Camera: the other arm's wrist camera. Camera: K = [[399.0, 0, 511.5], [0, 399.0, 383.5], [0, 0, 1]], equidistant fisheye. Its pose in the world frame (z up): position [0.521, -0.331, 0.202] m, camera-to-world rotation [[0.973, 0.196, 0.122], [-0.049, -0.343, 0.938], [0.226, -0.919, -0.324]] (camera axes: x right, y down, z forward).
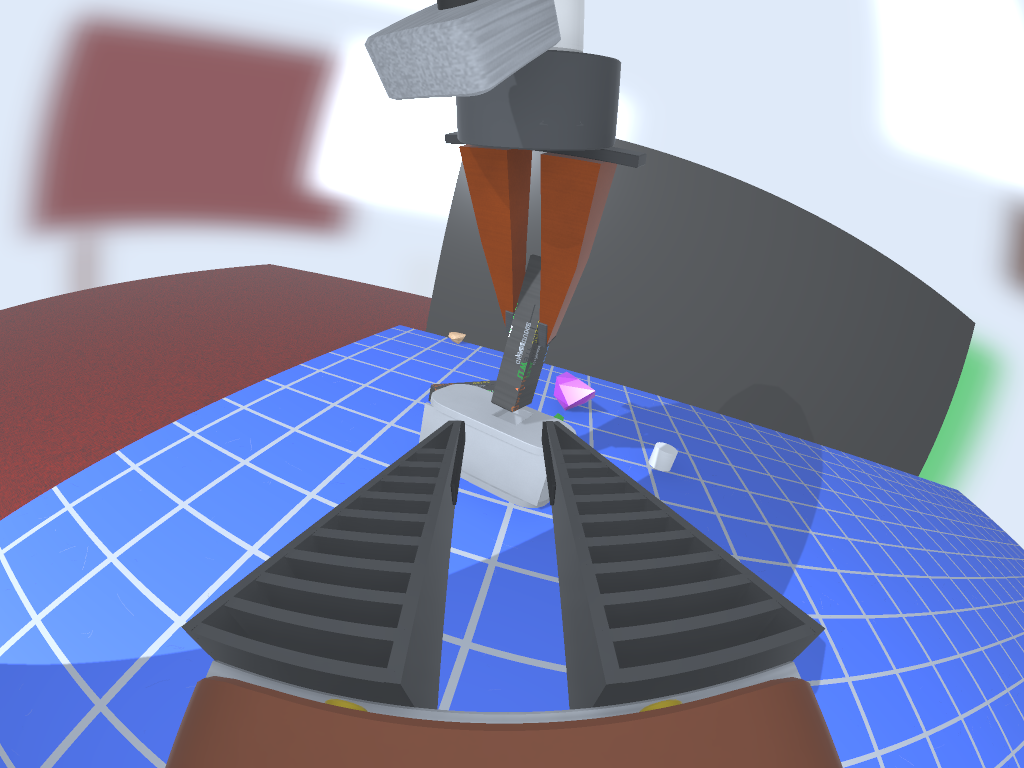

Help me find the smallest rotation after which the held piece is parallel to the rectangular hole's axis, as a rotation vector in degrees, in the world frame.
[0, -2, 0]
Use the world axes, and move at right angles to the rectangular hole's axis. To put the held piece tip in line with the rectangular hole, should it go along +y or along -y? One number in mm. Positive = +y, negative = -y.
7
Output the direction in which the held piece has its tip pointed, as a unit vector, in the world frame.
[-0.03, 0.00, -1.00]
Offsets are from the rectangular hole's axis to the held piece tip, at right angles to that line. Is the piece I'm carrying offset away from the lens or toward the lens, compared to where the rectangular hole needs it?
It's offset toward the lens.
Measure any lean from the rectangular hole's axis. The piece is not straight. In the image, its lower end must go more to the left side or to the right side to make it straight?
right
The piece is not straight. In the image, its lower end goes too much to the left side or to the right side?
left
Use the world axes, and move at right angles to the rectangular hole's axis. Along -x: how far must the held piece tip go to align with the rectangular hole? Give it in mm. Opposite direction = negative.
-4
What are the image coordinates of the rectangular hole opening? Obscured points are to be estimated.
(513, 414)
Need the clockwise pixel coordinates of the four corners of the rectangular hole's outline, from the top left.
(492, 414), (510, 404), (532, 413), (516, 424)
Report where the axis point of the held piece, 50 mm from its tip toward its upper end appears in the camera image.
(530, 336)
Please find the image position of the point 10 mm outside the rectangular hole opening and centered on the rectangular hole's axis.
(516, 401)
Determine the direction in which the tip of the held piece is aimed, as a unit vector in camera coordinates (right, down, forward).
[-0.26, 0.91, 0.32]
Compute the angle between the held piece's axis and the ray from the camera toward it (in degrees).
69°
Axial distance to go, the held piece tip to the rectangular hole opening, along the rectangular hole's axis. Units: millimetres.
11 mm
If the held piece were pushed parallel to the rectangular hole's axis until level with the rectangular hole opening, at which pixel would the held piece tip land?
(508, 417)
